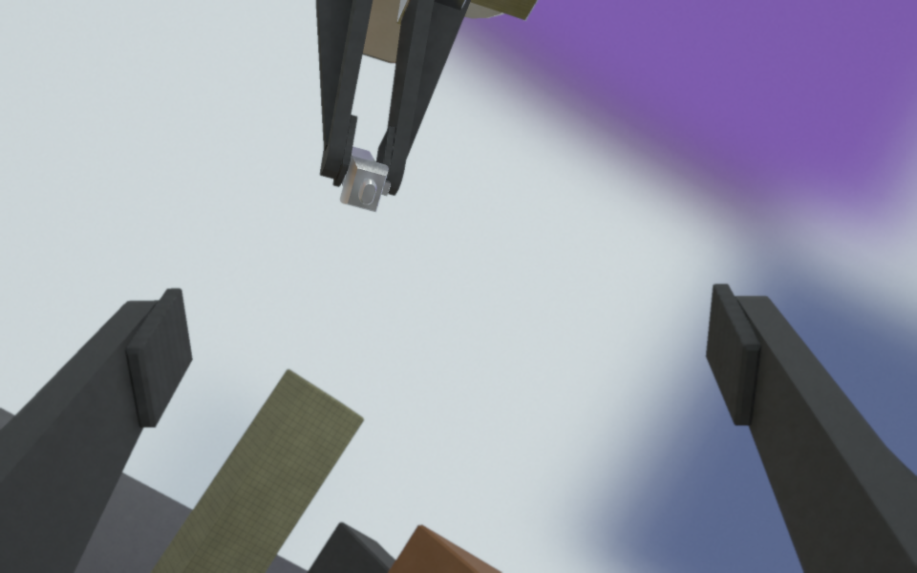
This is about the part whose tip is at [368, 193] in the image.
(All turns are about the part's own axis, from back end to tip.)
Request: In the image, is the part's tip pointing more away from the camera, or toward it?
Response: Toward

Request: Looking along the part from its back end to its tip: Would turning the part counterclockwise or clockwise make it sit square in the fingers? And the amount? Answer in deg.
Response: 0°
